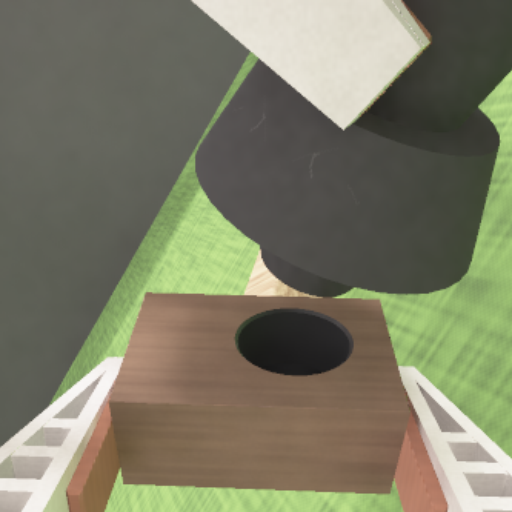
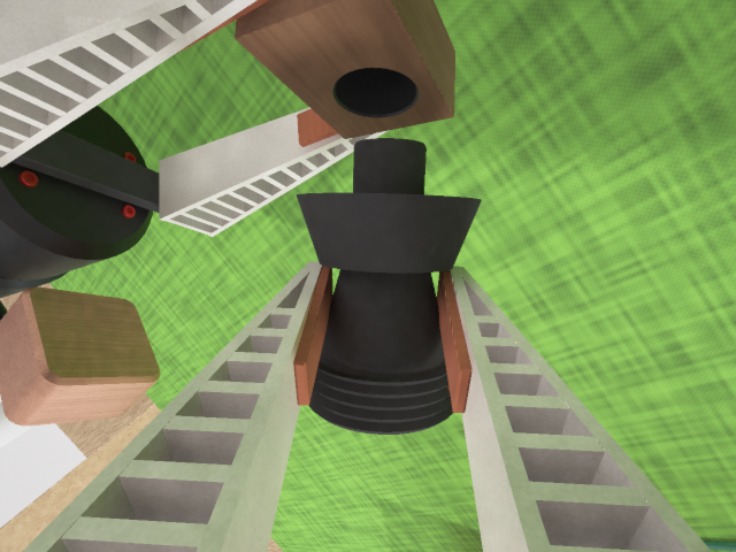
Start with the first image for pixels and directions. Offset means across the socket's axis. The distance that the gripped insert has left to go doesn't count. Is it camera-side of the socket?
No.

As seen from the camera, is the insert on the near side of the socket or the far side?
far

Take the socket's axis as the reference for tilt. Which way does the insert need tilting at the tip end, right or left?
Right

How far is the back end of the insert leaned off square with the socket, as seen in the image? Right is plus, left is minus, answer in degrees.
16°

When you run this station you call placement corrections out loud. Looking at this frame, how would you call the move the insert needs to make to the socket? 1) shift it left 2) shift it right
1

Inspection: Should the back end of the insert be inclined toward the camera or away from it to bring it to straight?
The back end should be inclined 6° away from the camera.
